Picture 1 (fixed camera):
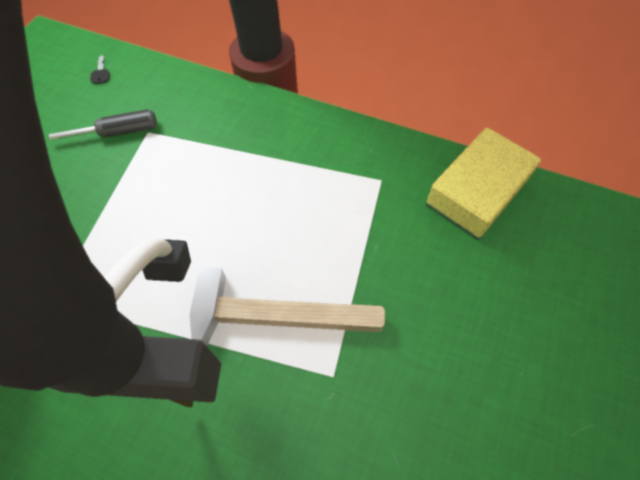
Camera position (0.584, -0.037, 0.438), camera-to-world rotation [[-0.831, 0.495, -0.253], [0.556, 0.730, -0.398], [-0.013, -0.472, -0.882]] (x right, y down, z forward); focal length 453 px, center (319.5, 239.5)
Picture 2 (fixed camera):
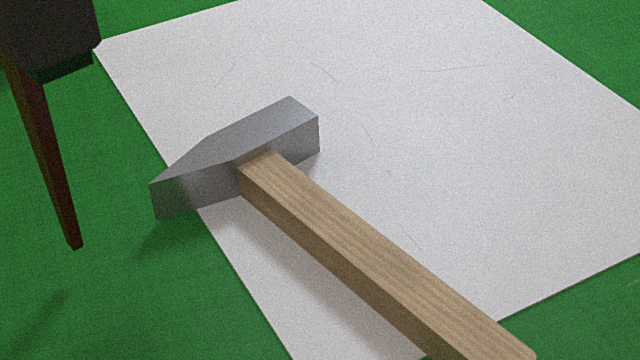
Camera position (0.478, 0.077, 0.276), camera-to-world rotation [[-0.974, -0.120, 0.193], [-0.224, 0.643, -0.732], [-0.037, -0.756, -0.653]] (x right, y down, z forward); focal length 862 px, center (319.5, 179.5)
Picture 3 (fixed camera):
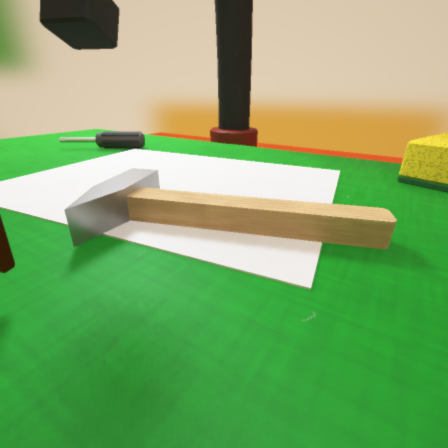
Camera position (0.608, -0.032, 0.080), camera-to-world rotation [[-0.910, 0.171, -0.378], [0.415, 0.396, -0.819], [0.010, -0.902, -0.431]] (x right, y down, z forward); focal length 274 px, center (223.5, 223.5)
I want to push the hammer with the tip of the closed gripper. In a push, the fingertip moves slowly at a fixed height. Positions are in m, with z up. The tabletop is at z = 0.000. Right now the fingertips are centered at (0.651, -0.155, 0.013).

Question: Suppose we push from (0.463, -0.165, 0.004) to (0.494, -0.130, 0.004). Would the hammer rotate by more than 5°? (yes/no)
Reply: yes
